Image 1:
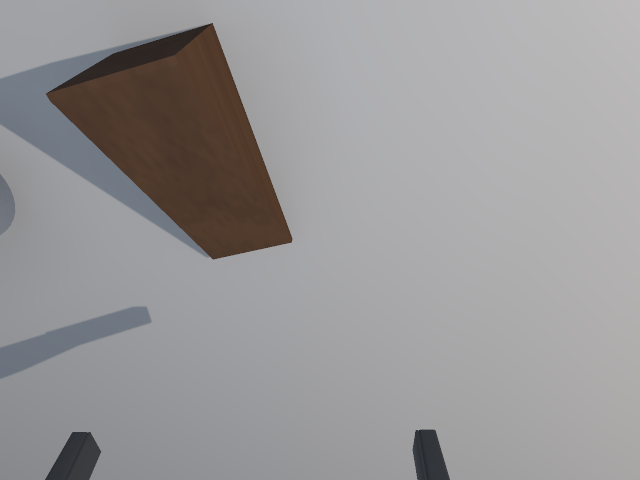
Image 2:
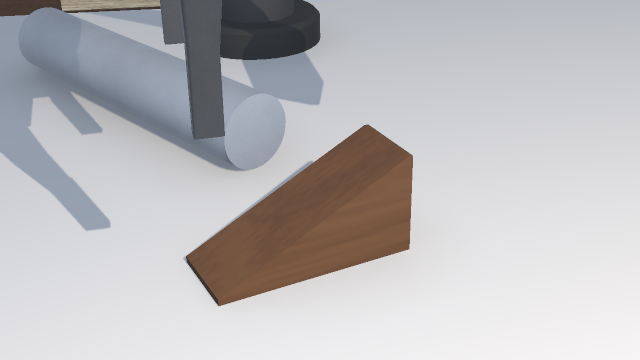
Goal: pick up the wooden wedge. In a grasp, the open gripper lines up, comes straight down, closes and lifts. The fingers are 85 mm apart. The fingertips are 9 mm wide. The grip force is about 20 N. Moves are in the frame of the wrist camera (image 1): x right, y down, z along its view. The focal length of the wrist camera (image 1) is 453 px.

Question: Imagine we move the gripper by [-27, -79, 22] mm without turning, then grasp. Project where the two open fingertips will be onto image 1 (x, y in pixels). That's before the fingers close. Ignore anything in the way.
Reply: [45, 162] and [313, 155]

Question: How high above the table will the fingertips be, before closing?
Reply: 28 mm

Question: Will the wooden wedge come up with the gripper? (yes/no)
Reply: yes
